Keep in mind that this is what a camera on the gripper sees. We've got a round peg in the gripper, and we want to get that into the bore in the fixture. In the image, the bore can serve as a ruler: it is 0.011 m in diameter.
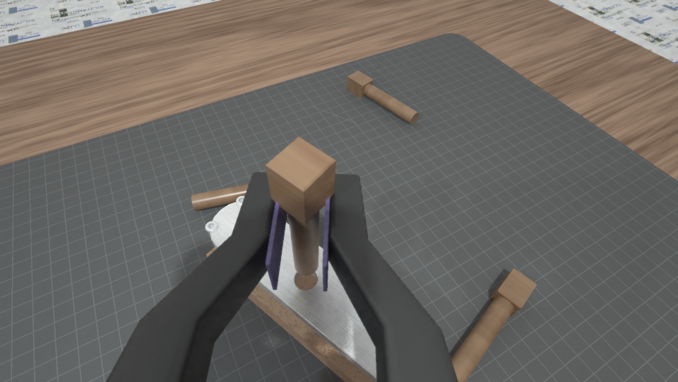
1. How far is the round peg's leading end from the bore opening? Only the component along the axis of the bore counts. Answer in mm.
11.2 mm
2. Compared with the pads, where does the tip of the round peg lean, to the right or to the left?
left
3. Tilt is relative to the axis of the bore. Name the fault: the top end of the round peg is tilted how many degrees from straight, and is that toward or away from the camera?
4 degrees toward the camera
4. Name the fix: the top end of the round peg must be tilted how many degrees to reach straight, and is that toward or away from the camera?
4 degrees away from the camera
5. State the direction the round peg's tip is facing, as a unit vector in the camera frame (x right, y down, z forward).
[-0.04, 0.57, 0.82]
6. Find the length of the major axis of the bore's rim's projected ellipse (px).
24
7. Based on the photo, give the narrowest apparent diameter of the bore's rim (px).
22
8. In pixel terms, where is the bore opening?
[305, 278]
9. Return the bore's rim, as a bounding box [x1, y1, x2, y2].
[294, 267, 317, 290]
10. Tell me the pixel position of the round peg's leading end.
[306, 264]
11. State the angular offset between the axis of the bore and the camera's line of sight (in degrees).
24
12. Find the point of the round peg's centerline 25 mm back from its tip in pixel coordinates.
[305, 238]
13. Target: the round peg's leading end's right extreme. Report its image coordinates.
[318, 262]
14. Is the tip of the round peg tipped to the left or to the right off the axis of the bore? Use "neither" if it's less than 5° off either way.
neither
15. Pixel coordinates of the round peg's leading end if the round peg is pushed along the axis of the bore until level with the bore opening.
[307, 275]
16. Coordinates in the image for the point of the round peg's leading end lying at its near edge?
[307, 275]
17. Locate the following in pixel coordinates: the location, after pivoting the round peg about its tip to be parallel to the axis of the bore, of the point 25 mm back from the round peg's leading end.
[303, 234]
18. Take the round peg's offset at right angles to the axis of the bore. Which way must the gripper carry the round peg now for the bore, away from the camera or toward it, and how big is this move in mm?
Toward the camera, 1.8 mm.
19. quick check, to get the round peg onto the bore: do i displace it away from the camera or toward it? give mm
toward the camera, 1.8 mm
